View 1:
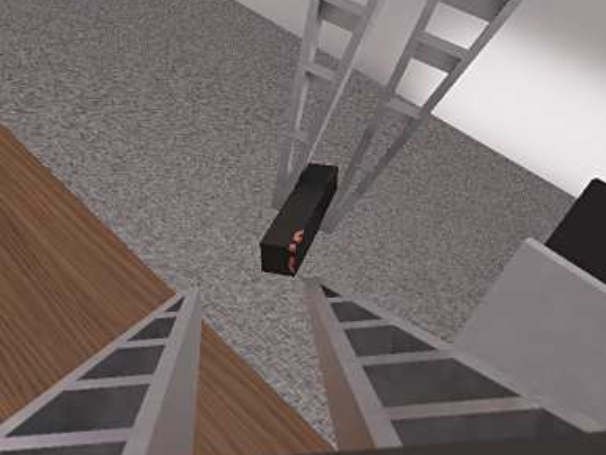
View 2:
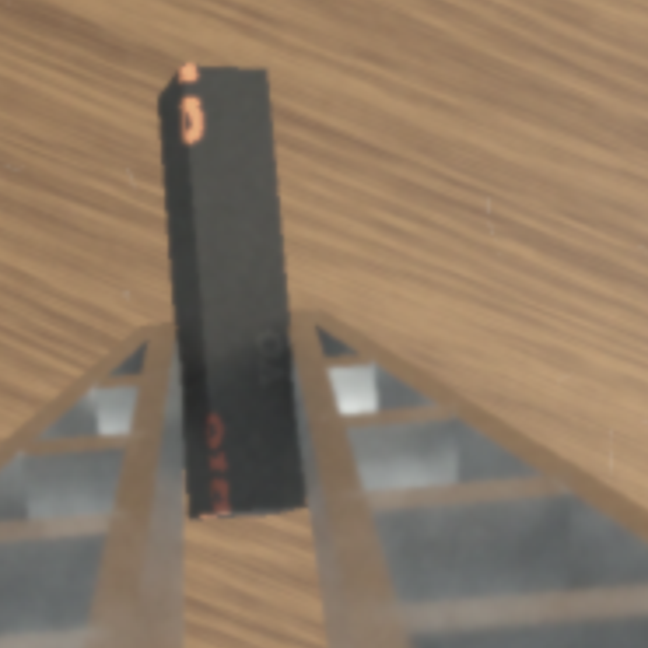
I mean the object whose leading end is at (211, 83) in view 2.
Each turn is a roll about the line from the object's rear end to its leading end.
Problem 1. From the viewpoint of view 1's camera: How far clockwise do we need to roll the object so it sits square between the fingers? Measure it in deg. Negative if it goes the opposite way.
+21
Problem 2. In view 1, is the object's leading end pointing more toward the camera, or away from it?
Toward
